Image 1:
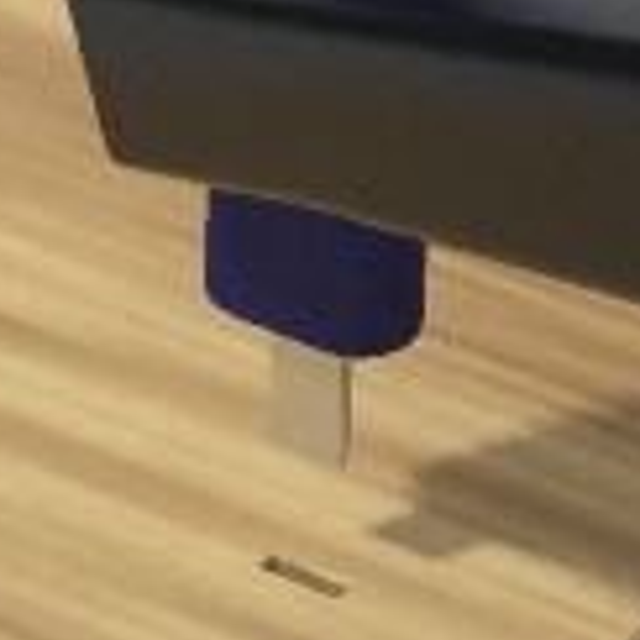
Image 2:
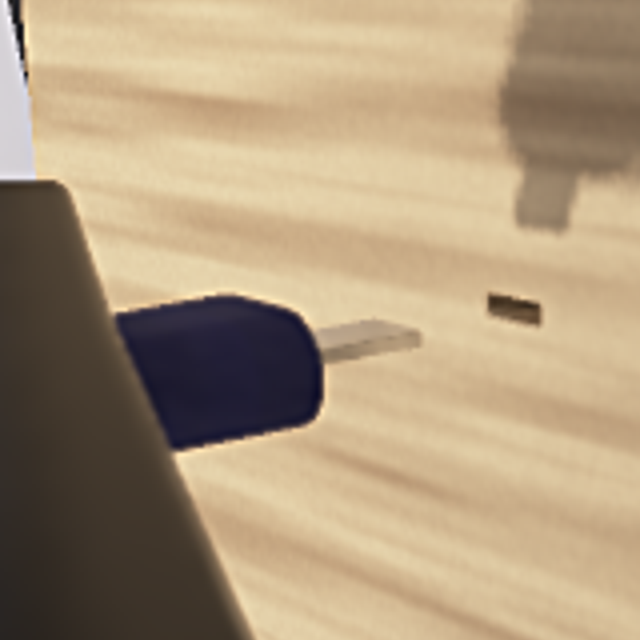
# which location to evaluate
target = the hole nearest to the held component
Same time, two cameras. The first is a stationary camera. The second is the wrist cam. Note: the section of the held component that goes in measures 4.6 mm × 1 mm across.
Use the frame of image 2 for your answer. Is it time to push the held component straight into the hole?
Yes. It's lined up and straight, so guide it straight in.
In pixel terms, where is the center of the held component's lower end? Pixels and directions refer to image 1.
[308, 450]
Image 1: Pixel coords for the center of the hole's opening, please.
[304, 574]
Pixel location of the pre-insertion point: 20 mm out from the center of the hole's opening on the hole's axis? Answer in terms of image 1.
[315, 253]
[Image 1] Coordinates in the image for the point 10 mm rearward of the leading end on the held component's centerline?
[314, 288]
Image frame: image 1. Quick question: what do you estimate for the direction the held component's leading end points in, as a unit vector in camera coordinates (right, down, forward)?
[-0.01, 0.84, 0.55]
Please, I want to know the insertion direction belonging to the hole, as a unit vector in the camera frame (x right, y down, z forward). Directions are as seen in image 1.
[-0.01, 0.84, 0.55]
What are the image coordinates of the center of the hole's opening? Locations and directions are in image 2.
[512, 309]
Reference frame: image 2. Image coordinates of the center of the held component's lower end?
[398, 332]
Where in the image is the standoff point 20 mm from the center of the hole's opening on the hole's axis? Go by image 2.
[215, 365]
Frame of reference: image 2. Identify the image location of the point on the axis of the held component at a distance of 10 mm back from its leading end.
[247, 361]
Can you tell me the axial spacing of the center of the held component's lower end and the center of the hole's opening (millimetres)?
8 mm
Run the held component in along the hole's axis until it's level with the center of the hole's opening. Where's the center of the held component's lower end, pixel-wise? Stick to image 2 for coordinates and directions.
[512, 310]
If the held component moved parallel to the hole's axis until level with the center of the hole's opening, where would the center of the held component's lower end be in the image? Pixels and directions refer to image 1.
[304, 575]
